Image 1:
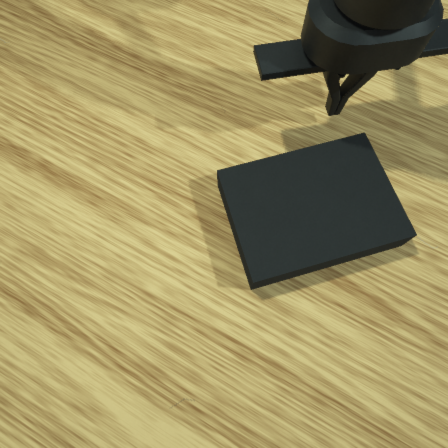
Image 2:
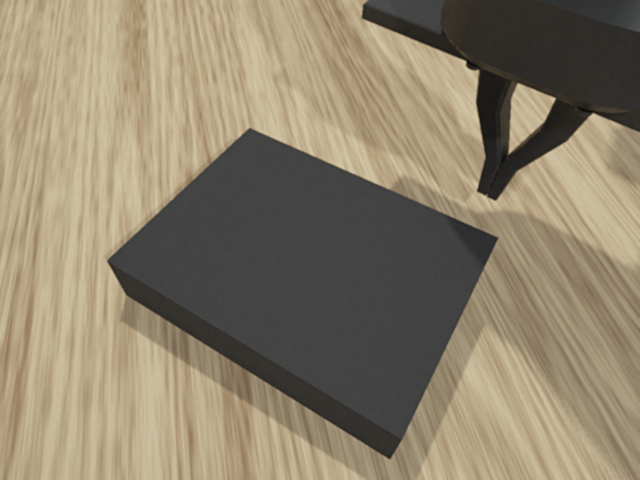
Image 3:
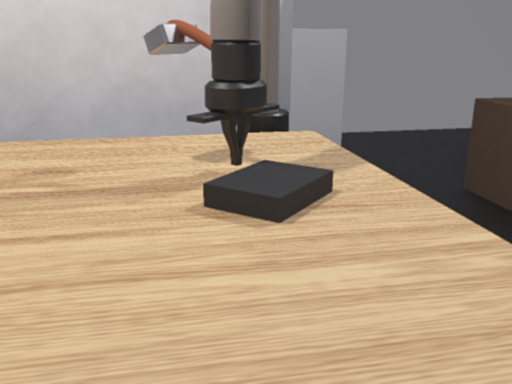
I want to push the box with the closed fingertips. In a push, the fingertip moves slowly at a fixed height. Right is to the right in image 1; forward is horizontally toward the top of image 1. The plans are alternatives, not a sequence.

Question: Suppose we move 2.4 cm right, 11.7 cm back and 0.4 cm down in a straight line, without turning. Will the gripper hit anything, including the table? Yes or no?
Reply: Yes

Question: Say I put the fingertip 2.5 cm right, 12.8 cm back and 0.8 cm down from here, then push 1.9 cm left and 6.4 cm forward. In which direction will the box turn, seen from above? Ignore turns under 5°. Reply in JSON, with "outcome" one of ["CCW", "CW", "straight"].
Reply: {"outcome": "CCW"}

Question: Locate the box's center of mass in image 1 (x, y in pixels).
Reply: (309, 208)
